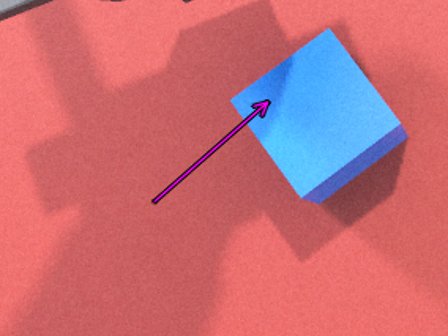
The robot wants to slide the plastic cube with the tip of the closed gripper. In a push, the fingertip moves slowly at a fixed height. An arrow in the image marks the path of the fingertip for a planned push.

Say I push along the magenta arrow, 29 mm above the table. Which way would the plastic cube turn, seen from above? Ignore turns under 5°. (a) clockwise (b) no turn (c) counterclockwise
a
